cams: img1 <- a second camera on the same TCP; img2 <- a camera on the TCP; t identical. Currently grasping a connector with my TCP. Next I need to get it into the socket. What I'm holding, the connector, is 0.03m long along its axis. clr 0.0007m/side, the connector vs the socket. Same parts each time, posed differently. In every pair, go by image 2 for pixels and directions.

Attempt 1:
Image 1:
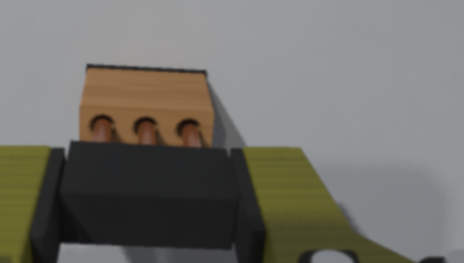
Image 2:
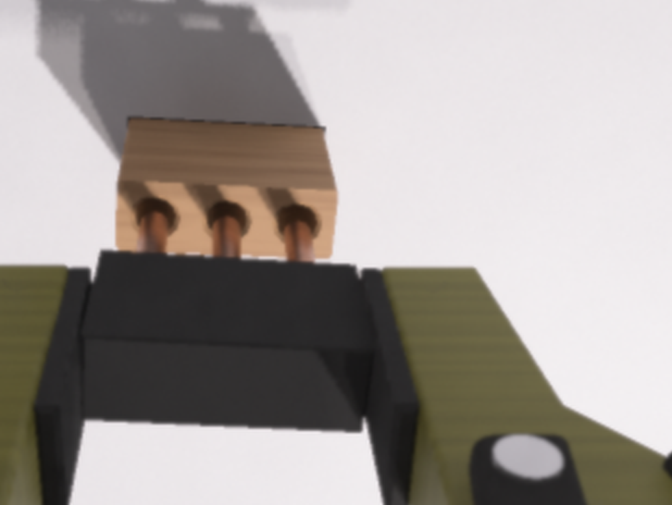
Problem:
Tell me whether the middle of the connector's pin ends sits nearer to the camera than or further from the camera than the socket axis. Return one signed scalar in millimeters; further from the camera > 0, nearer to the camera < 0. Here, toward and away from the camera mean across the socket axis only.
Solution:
0.5
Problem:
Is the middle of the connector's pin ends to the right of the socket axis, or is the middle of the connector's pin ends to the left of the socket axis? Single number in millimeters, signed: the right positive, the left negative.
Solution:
0.0
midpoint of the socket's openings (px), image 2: (226, 221)
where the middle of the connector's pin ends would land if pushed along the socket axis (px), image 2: (226, 225)
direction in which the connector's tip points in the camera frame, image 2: [-0.05, -0.48, 0.88]
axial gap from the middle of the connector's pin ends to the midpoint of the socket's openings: 1.1 mm

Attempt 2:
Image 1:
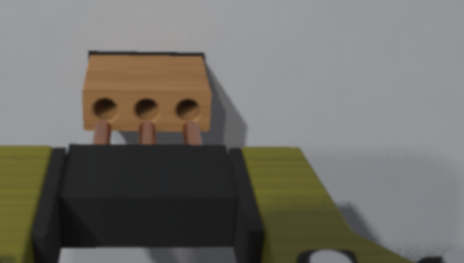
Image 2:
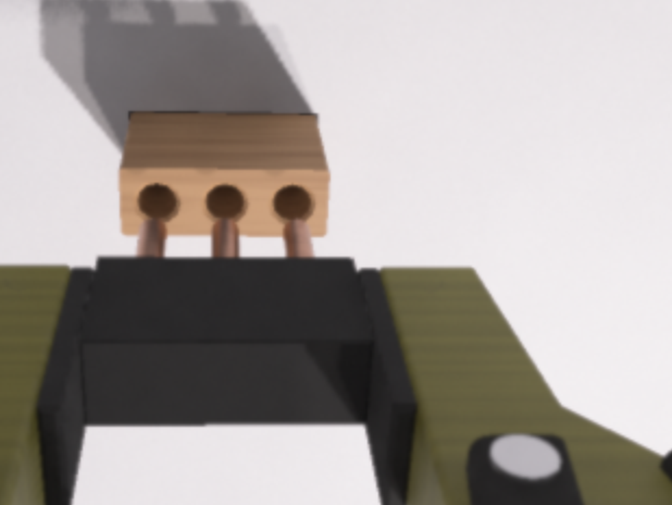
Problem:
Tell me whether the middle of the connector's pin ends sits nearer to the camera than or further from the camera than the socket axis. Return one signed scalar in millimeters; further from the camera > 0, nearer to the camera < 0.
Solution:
0.0
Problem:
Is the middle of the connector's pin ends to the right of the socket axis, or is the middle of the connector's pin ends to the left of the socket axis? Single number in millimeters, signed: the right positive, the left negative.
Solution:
0.0
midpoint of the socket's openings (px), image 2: (224, 203)
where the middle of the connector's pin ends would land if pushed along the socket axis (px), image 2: (224, 203)
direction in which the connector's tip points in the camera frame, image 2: [-0.06, -0.46, 0.88]
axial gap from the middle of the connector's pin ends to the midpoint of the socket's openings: 7.6 mm

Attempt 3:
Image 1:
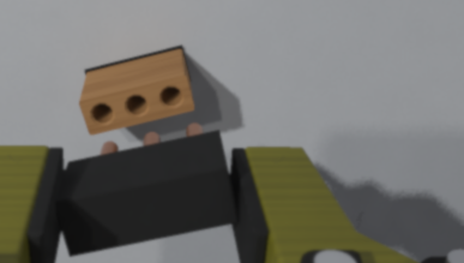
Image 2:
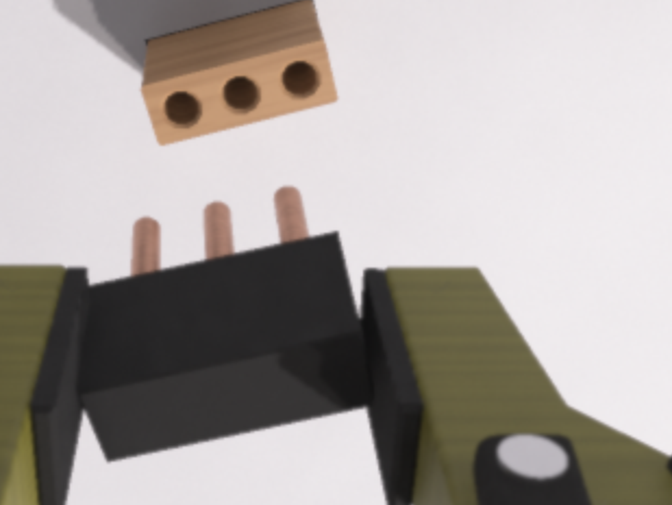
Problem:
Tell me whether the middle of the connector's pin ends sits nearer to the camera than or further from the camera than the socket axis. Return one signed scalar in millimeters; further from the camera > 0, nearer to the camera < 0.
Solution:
3.9
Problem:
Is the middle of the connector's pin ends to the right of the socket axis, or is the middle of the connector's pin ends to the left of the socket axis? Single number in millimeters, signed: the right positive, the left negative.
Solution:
-3.5
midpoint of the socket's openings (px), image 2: (240, 94)
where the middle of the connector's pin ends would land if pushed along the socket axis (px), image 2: (215, 123)
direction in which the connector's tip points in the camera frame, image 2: [-0.09, -0.57, 0.81]
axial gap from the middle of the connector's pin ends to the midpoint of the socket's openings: 26.5 mm

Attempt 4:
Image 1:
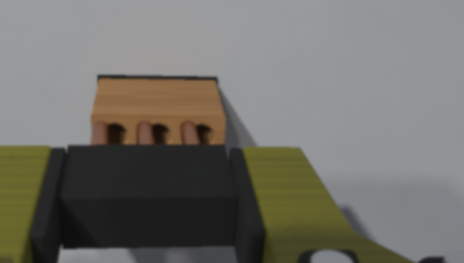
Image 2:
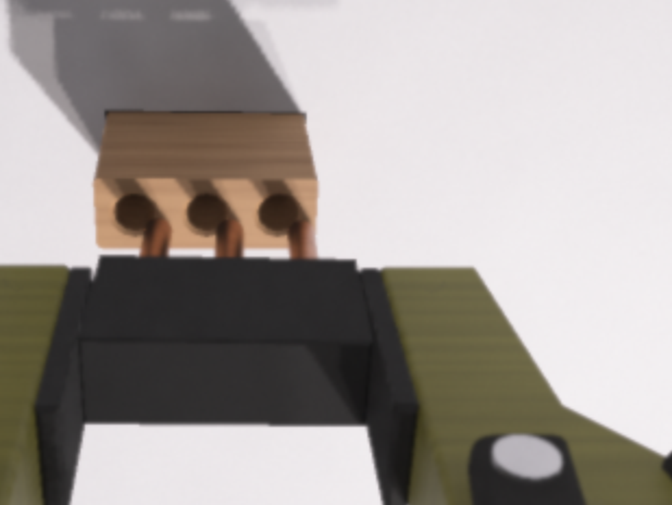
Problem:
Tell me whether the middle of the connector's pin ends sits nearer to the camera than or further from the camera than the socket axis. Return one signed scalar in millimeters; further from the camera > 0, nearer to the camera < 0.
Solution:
2.0
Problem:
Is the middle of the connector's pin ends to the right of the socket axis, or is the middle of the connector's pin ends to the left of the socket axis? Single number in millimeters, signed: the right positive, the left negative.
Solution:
2.5
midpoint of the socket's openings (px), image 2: (206, 214)
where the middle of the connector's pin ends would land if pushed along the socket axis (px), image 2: (229, 229)
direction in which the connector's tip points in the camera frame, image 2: [-0.04, -0.46, 0.89]
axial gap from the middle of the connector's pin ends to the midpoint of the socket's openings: 0.5 mm

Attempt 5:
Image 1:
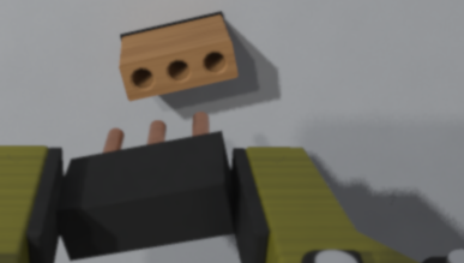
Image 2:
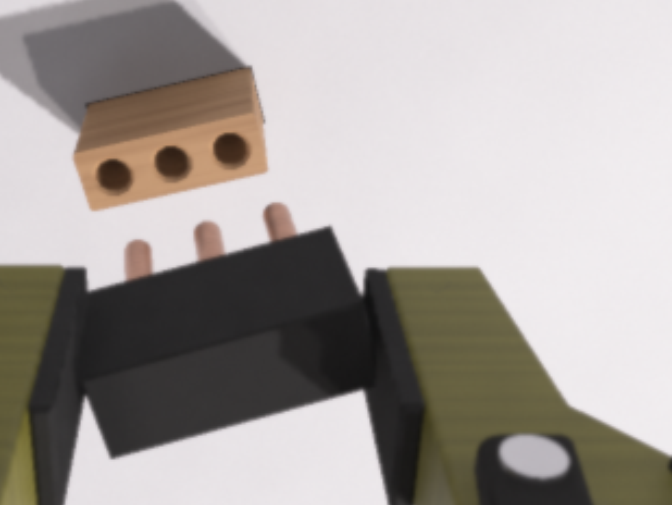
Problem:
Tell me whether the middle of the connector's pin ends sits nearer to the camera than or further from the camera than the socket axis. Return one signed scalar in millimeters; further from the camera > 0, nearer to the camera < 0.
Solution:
-2.1
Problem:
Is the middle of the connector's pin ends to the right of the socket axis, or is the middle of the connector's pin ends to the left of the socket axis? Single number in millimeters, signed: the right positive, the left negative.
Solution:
4.8
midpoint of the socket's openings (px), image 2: (171, 163)
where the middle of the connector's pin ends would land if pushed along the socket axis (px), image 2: (208, 151)
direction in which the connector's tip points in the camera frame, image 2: [-0.15, -0.45, 0.88]
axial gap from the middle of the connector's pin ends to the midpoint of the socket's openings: 24.3 mm
